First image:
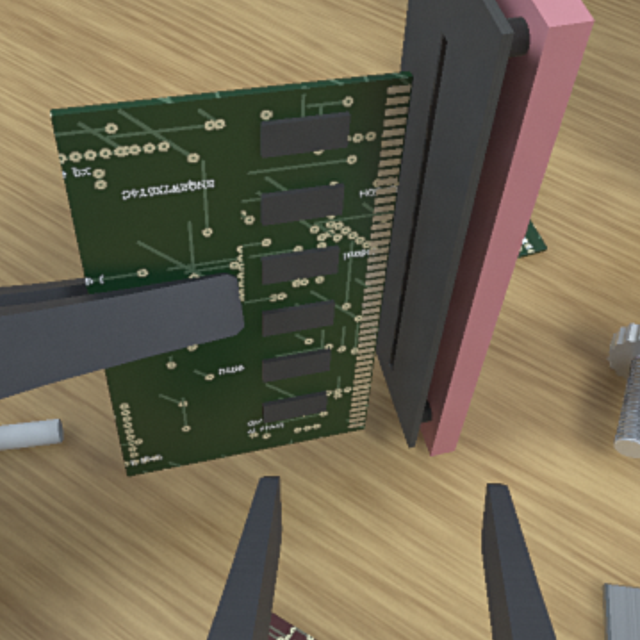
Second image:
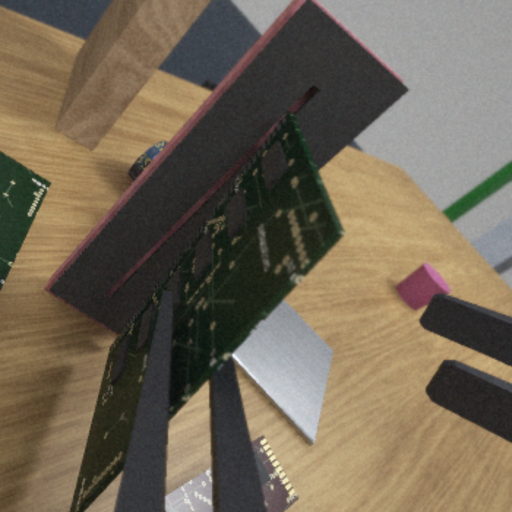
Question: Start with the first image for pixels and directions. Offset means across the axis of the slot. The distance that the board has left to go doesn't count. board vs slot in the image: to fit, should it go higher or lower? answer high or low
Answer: high

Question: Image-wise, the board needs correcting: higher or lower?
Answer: Higher

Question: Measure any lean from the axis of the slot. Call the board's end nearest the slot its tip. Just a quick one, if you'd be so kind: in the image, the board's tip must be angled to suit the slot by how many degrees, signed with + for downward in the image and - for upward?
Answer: -2°

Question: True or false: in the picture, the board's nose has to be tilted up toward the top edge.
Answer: True

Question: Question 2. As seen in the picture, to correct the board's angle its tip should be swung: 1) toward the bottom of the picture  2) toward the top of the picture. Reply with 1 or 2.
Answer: 2

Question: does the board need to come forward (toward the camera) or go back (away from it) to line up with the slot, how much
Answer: forward, 2.9 mm

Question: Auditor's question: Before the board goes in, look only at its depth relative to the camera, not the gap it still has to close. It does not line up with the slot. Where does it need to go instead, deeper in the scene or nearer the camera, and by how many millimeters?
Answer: Nearer the camera, 2.9 mm

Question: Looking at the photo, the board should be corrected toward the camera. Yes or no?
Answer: Yes

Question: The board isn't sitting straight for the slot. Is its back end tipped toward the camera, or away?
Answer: Toward
